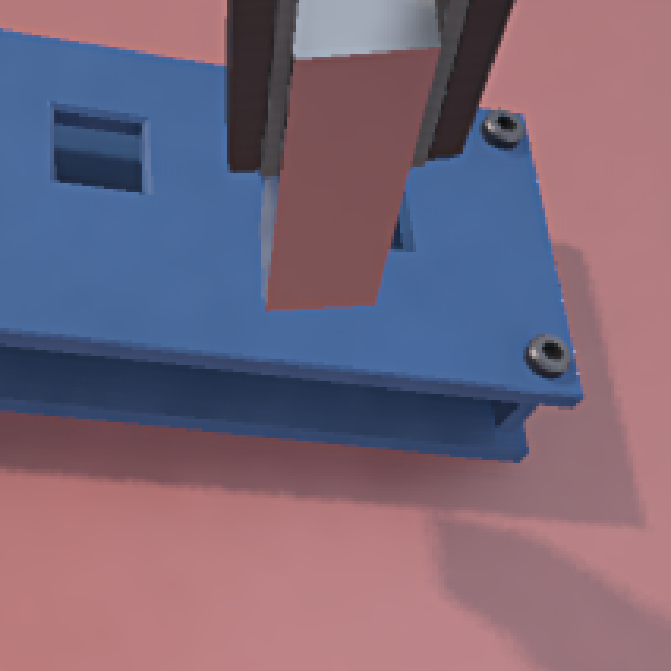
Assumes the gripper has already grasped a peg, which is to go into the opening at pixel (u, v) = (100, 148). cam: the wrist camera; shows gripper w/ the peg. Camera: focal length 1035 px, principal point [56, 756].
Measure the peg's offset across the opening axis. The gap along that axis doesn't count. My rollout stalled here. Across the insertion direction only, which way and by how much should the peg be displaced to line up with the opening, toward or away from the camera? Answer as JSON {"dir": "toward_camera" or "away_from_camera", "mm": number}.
{"dir": "away_from_camera", "mm": 22.5}
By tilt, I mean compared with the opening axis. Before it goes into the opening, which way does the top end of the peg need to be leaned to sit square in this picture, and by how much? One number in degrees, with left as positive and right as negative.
-15.3°
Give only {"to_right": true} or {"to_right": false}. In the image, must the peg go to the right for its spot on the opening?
{"to_right": false}
